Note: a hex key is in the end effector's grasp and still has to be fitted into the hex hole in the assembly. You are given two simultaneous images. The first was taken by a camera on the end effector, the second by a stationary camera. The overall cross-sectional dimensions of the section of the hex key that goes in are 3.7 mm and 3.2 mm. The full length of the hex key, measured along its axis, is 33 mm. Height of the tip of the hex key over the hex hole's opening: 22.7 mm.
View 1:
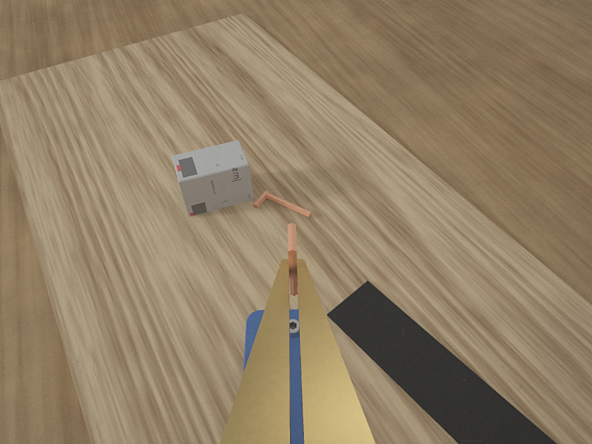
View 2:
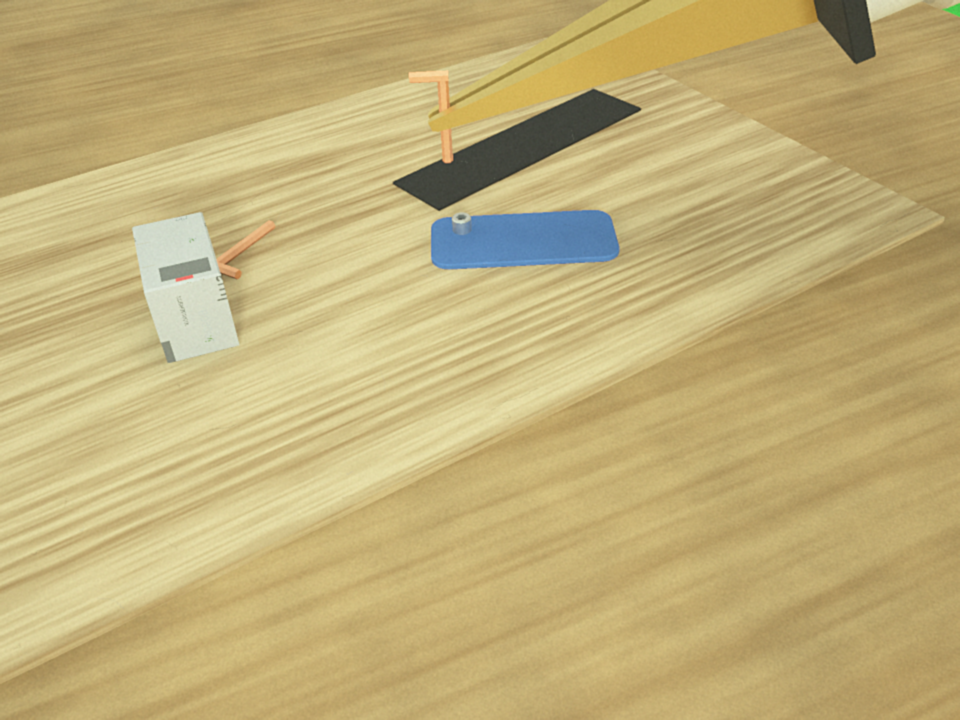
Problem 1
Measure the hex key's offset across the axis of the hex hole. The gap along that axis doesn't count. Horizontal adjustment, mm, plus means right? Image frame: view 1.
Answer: -1 mm

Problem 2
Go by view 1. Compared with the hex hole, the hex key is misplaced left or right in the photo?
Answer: Right
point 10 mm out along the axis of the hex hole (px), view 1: (292, 315)
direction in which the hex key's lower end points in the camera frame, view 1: [0.02, 0.65, 0.76]
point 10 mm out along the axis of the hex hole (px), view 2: (460, 193)
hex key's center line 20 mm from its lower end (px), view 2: (444, 107)
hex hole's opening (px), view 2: (461, 217)
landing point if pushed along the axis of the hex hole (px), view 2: (451, 216)
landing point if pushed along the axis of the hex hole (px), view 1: (294, 318)
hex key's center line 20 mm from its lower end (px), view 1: (292, 265)
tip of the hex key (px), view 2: (447, 160)
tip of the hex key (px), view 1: (293, 292)
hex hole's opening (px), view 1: (292, 325)

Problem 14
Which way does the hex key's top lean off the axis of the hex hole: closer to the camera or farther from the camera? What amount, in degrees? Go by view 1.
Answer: 0 degrees
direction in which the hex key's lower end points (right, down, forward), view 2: [0.03, 0.75, 0.66]

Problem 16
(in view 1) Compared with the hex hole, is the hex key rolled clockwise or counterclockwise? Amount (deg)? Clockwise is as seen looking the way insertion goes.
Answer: Hard to tell from this view: somewhere between 14 degrees clockwise and 15 degrees counterclockwise. I'd look again from closer, or from another side.

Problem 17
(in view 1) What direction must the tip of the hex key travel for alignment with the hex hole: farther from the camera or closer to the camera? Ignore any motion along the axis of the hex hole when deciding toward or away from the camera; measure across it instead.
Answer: closer

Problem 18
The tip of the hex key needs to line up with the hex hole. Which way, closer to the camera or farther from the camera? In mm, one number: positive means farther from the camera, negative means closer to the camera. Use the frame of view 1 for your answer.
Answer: -4
